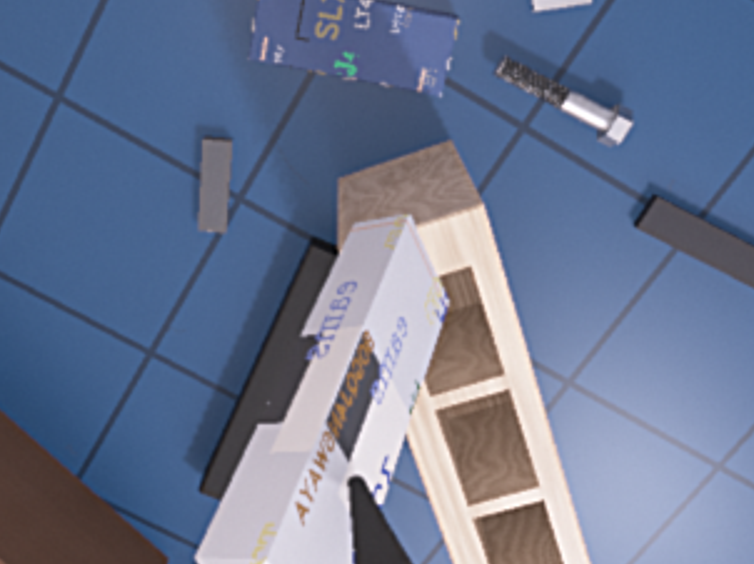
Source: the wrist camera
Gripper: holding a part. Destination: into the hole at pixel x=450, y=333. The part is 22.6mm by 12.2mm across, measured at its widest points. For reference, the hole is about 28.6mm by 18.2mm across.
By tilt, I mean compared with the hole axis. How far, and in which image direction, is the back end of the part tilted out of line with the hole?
22° to the left

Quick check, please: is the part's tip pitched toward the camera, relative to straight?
Yes

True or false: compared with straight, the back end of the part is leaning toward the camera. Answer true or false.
false

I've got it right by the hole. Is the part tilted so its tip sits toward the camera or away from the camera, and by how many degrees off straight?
Tip toward the camera, 15°

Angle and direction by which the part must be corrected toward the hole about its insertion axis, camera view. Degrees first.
2° clockwise

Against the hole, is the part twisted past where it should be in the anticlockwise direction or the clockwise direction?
anticlockwise

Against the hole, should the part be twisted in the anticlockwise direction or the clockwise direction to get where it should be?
clockwise

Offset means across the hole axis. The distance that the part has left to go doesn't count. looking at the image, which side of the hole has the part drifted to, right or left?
left

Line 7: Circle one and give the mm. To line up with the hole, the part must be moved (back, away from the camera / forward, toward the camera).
Back, away from the camera, 25.8 mm

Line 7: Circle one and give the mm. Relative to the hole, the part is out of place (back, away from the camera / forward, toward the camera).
Forward, toward the camera, 25.8 mm
